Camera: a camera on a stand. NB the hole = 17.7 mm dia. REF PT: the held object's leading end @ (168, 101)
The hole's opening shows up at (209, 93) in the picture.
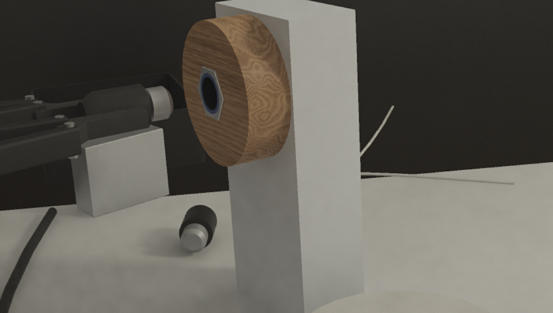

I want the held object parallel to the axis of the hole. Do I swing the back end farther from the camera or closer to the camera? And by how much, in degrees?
0°
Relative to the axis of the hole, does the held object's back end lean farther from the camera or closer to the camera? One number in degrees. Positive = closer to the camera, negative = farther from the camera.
0
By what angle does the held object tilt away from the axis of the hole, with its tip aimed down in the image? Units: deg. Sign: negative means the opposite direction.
1
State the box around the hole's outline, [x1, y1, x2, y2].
[202, 76, 217, 110]
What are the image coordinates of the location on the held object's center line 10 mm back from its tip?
(150, 104)
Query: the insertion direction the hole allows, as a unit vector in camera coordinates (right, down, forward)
[0.87, -0.20, 0.46]
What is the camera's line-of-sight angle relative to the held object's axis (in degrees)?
68°
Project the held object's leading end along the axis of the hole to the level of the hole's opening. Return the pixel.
(209, 93)
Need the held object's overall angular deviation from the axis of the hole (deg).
1°
